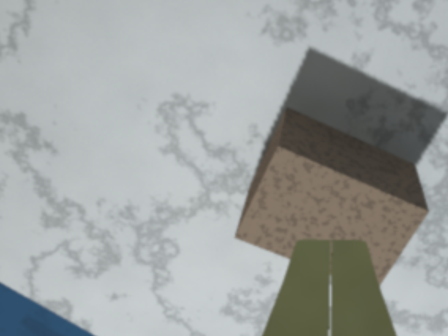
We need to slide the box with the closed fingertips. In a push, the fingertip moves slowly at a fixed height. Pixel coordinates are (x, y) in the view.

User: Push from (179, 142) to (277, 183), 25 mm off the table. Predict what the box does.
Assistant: It slides along with almost no turn.
